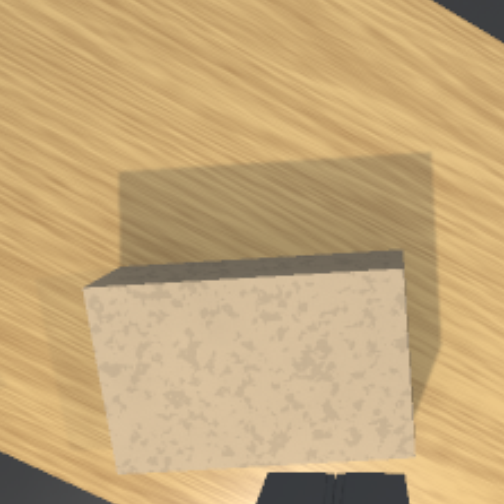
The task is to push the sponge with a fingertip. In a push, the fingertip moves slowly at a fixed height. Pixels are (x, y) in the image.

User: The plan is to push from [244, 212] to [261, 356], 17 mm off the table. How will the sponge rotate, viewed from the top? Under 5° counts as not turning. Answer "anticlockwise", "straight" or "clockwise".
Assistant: straight

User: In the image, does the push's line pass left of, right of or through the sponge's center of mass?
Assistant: Through it

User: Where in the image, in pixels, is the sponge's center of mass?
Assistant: [263, 359]
